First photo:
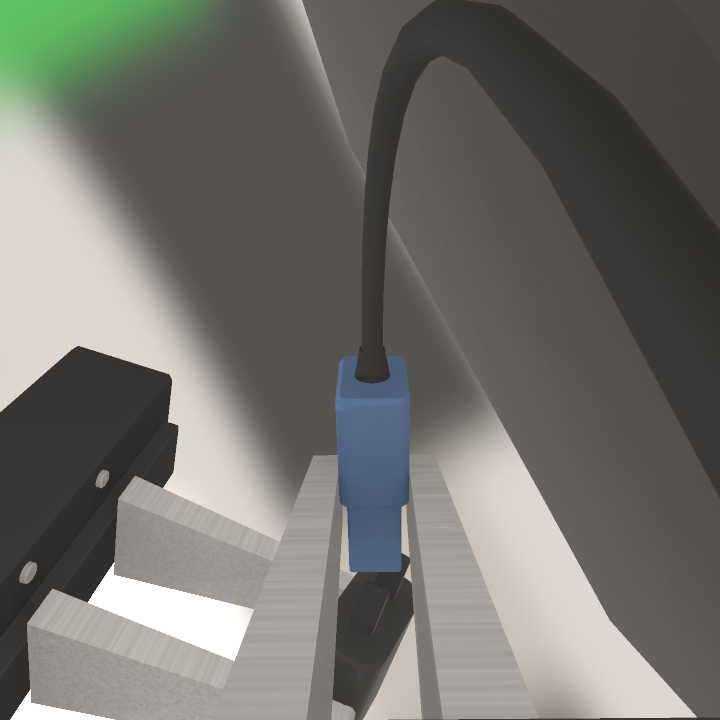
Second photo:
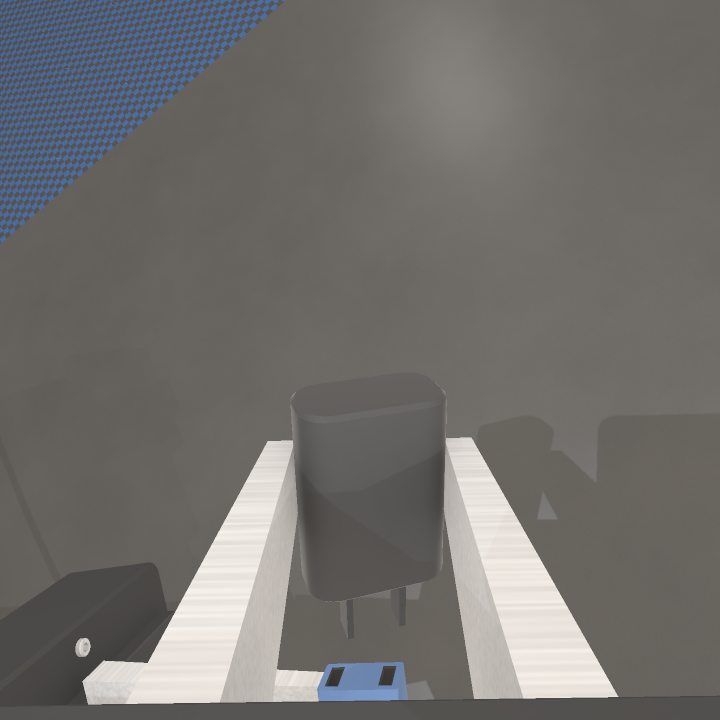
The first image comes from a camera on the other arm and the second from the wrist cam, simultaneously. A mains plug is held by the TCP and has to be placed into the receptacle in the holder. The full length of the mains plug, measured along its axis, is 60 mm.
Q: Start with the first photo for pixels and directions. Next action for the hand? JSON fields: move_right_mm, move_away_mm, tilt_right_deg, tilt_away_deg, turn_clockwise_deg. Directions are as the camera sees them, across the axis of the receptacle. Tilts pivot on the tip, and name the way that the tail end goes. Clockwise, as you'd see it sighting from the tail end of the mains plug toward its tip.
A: {"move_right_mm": -3.1, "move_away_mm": -3.8, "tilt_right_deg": 15, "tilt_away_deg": -9, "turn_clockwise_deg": 27}

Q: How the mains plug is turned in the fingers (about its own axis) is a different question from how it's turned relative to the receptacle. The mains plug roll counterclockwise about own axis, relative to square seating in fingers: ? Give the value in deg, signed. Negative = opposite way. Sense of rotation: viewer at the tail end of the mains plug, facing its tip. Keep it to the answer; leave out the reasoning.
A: 18

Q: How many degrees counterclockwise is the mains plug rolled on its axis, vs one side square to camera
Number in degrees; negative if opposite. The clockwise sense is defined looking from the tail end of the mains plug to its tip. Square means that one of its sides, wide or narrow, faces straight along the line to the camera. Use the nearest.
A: 9

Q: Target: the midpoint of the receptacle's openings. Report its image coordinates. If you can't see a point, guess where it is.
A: (375, 542)

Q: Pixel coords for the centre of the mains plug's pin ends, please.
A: (388, 569)

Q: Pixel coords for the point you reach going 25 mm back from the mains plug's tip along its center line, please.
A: (363, 631)

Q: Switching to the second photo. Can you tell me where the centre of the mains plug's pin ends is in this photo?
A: (373, 624)

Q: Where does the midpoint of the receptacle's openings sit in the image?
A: (361, 676)

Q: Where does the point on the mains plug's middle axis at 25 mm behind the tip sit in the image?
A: (371, 536)

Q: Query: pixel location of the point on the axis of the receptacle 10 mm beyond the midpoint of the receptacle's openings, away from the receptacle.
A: (355, 635)

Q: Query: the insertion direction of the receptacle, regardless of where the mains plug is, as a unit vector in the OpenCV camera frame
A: [0.13, 0.99, 0.09]

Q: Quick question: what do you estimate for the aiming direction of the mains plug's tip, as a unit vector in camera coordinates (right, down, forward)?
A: [0.02, 0.93, 0.37]

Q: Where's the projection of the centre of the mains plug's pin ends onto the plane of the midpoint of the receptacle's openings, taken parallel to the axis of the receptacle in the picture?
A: (378, 668)

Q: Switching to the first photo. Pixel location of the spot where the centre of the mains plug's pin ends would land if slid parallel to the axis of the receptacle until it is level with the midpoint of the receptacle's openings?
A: (388, 532)

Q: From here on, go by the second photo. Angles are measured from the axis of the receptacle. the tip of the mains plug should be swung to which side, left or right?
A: right

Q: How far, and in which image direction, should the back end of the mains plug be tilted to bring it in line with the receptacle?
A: 5° to the left
